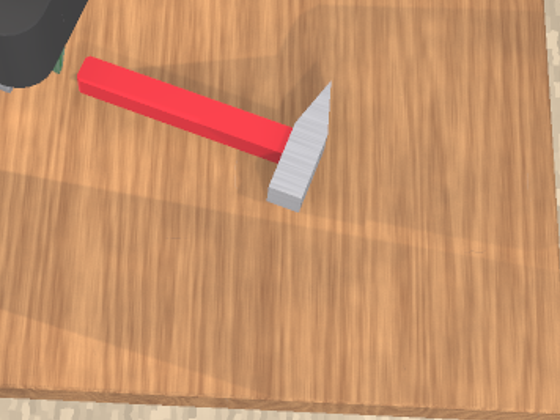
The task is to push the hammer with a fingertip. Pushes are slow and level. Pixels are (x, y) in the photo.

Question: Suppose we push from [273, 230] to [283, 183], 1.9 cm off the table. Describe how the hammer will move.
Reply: It slides along with almost no turn.
